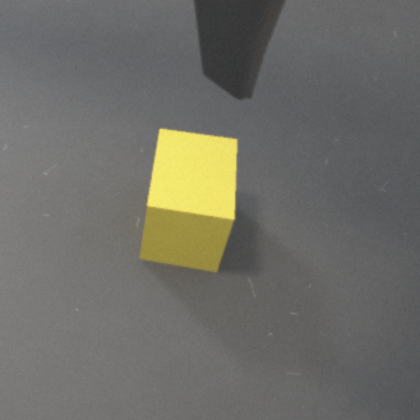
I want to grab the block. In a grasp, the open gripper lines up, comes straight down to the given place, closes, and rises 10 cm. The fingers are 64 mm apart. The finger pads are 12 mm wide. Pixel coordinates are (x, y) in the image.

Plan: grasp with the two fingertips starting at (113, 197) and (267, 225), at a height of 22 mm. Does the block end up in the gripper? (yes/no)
yes
